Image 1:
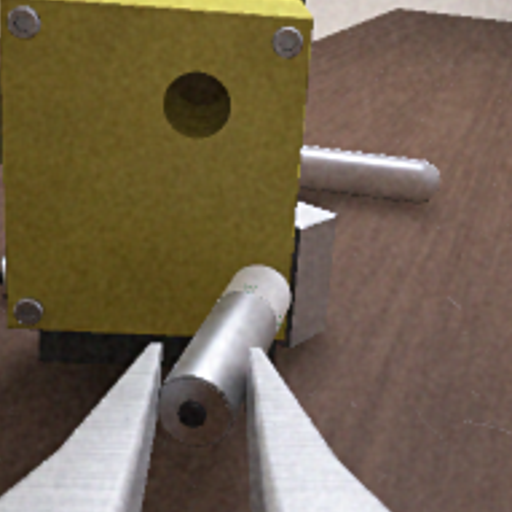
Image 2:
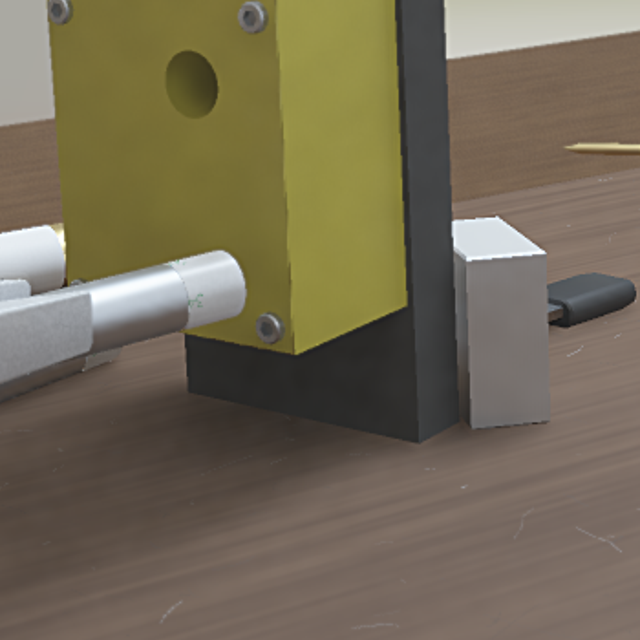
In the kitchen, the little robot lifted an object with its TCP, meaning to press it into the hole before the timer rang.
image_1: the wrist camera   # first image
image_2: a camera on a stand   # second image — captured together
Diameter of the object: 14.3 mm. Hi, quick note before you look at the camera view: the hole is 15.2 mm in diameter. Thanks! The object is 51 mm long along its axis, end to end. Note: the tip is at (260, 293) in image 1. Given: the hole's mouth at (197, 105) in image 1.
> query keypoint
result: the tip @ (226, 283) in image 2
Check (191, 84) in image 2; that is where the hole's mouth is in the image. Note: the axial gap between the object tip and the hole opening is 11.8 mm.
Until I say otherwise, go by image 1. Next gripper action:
Swing the object's rear end 15° to the right, pivoting on its tip. Move the object 14.5 mm to the left and 40.5 mm nearer to the camera. Then guide it straight in.
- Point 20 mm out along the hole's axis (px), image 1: (193, 127)
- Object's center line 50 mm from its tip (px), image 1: (193, 412)
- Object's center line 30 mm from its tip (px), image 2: (106, 314)
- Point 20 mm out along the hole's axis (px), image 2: (130, 100)
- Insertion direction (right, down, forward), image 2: [0.67, -0.18, 0.72]
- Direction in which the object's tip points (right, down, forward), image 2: [0.84, -0.16, 0.51]
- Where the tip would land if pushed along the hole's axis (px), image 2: (261, 270)
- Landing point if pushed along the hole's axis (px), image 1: (258, 272)
